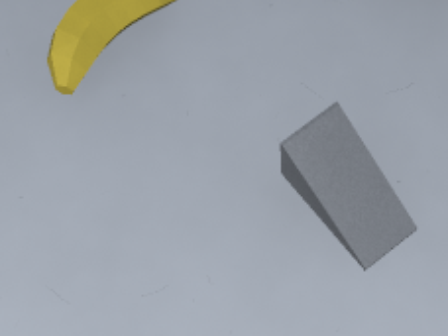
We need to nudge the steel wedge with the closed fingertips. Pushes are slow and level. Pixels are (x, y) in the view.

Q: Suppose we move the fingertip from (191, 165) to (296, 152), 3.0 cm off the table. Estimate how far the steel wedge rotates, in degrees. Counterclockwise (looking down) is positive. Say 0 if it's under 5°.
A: -12
